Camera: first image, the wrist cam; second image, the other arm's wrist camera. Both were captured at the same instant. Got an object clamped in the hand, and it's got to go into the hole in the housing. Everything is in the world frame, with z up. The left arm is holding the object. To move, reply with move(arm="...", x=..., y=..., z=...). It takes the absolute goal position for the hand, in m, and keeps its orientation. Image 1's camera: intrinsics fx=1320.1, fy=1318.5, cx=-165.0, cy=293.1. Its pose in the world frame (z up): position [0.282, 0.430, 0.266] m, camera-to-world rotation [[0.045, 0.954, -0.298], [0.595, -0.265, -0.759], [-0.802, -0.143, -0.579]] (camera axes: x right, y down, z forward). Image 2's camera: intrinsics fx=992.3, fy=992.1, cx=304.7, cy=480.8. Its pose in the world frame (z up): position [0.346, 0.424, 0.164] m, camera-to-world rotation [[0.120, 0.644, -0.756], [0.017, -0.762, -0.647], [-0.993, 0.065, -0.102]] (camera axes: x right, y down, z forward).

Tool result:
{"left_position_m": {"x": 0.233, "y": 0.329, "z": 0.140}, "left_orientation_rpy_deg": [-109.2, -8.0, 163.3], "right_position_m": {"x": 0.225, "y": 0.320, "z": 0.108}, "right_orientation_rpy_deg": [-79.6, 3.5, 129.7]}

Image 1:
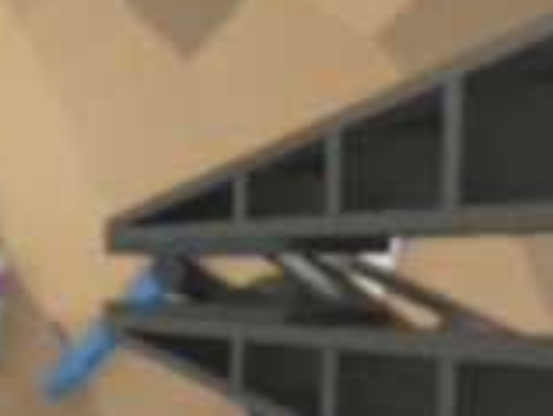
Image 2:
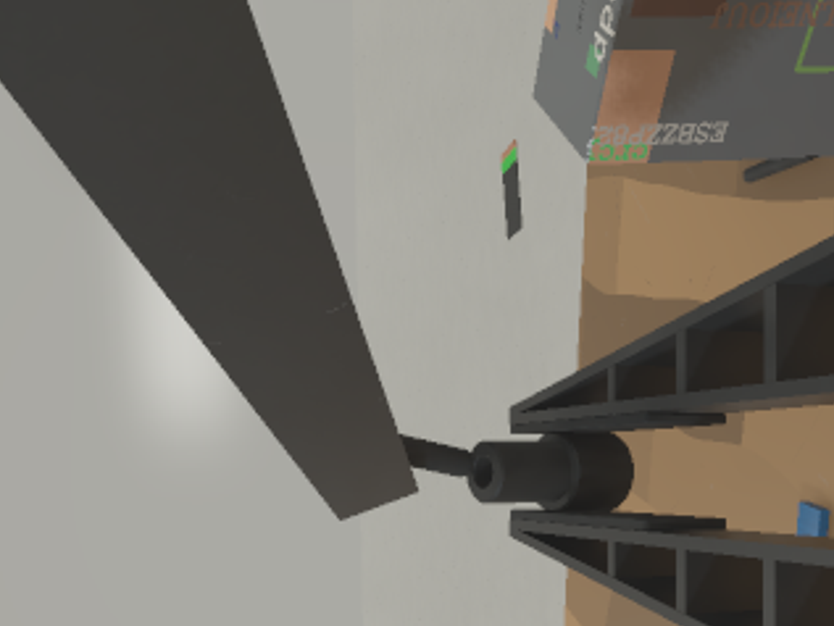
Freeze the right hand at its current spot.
move(arm="right", x=0.225, y=0.320, z=0.108)
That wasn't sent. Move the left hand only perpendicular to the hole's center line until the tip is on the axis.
move(arm="left", x=0.236, y=0.330, z=0.139)
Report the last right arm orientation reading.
[-79.6, 3.5, 129.7]
